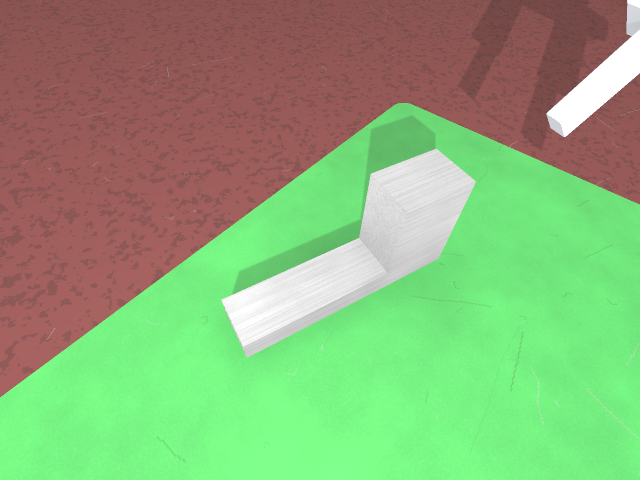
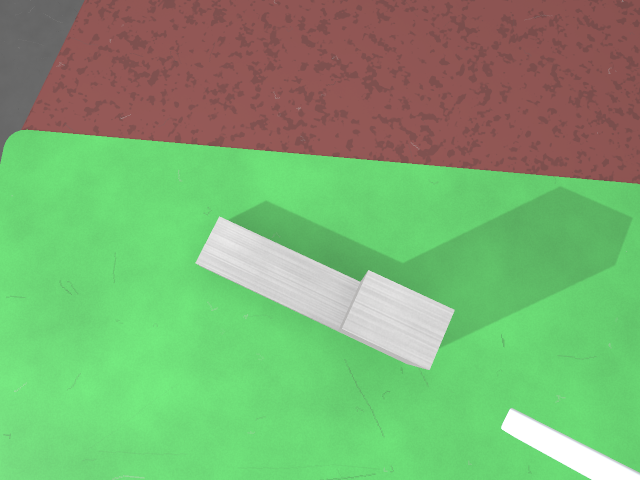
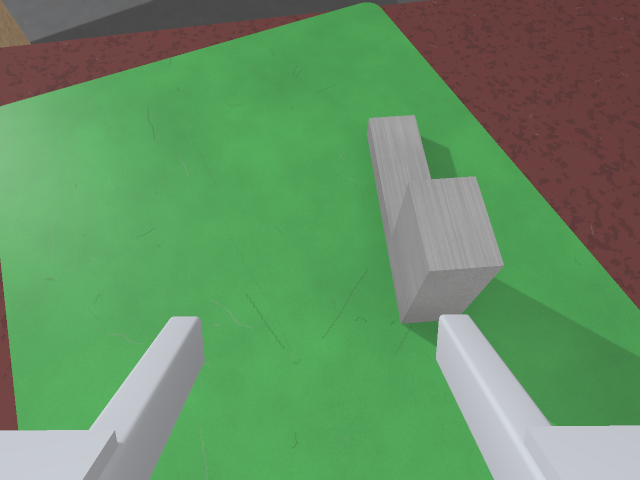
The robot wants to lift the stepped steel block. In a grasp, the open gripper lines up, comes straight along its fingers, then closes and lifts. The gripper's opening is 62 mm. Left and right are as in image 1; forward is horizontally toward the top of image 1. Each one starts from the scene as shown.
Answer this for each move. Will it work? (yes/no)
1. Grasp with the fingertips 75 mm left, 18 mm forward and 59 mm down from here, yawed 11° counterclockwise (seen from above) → yes
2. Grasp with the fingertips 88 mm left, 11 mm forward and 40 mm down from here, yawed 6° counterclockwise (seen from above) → yes
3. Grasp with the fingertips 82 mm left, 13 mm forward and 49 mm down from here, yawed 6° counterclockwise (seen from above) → yes
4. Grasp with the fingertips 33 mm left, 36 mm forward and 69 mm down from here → no
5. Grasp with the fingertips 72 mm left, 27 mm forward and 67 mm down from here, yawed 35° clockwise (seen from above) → yes
